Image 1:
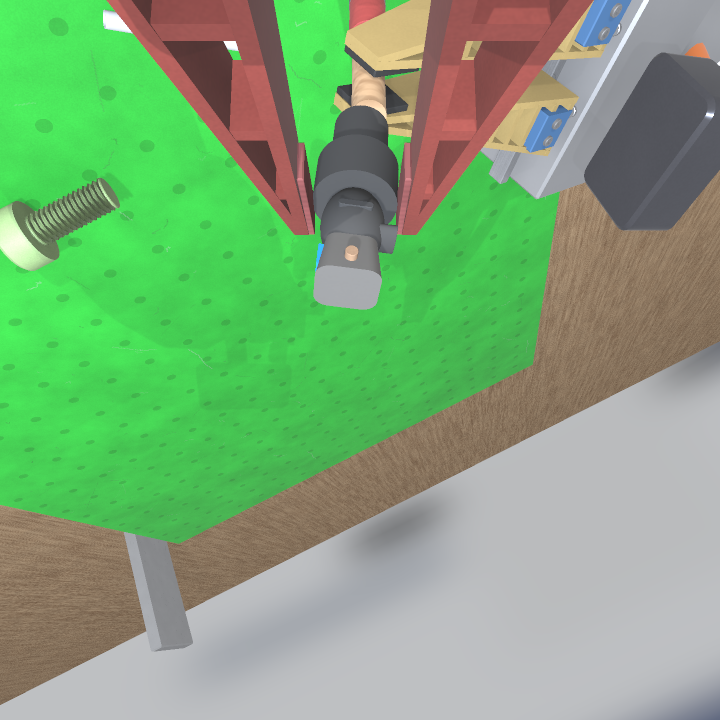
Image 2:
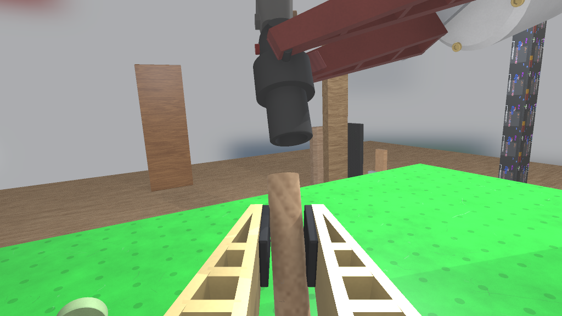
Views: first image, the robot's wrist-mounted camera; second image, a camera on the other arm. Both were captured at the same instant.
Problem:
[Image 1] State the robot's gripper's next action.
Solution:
Swing the grasped item's back end 4° right and 2° toward the camera, pivoting on its leading end. Shift the grasped item 2.2 mm right and 4.7 mm away from the camera. Then guide it straight on.
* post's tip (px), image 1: (368, 116)
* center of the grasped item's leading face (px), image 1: (361, 129)
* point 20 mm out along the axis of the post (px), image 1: (369, 156)
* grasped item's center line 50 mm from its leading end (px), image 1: (349, 258)
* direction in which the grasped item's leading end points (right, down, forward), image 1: [0.06, -0.85, 0.52]
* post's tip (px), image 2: (282, 175)
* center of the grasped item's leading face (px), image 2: (291, 139)
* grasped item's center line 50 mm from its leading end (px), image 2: (276, 25)
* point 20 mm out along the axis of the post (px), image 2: (279, 120)
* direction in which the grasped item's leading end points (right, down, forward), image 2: [0.12, 0.95, -0.27]
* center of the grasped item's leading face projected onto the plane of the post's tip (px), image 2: (294, 176)
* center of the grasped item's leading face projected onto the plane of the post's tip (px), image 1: (361, 102)
